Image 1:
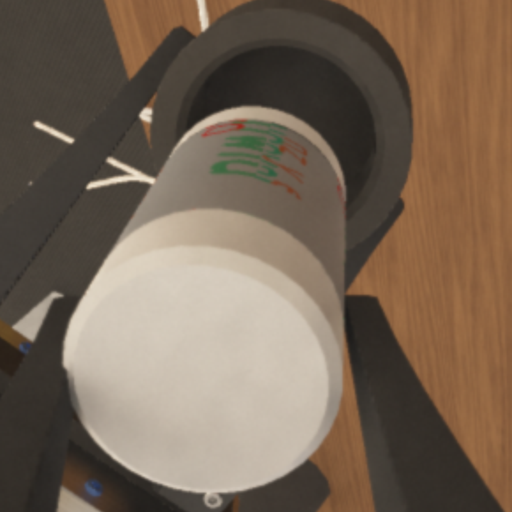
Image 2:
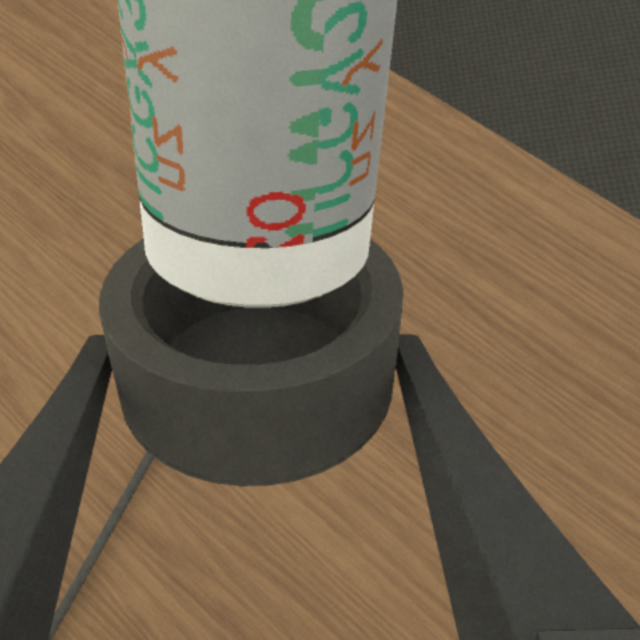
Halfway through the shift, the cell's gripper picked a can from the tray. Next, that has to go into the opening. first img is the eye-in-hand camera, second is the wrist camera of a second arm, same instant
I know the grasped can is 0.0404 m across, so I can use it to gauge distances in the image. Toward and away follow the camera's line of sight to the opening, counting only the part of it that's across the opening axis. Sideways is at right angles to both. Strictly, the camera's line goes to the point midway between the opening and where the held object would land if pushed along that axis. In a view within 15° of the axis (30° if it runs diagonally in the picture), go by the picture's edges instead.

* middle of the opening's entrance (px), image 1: [278, 145]
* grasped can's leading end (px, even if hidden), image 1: [254, 193]
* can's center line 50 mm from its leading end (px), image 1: [227, 286]
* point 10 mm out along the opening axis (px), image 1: [272, 157]
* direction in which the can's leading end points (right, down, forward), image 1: [0.09, -0.39, 0.92]
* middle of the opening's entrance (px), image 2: [251, 283]
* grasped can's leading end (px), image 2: [257, 249]
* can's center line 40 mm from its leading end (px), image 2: [258, 20]
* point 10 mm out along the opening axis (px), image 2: [249, 242]
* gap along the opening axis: 13.7 mm
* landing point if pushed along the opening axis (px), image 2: [260, 307]
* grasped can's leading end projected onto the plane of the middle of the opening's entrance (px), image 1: [263, 175]
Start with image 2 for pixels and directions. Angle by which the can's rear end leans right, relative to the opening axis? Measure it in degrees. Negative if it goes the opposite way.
+2
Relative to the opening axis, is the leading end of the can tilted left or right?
left
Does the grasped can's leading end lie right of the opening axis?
yes
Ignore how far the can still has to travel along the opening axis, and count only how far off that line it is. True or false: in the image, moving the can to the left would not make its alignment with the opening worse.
True
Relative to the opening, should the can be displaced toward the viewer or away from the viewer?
Away from the viewer
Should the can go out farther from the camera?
Yes
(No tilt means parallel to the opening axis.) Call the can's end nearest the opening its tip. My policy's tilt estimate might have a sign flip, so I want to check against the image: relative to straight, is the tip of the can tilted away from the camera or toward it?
The tip is tilted toward the camera.
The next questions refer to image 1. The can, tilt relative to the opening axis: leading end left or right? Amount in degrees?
left, 3 degrees
